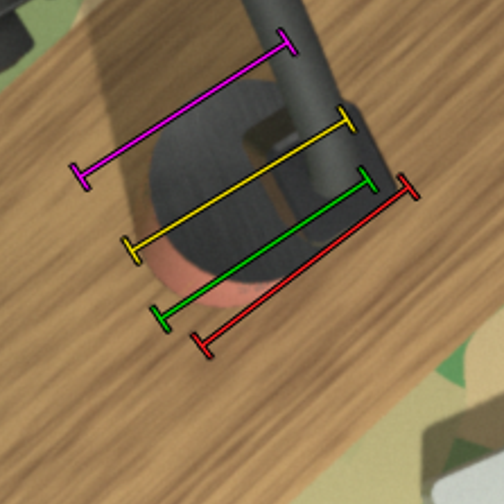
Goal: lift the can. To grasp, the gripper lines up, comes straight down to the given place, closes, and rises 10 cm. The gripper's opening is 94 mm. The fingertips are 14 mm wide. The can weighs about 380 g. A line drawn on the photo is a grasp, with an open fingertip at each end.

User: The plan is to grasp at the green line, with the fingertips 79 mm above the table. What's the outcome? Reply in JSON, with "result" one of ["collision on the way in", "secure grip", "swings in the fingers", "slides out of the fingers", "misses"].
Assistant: {"result": "secure grip"}
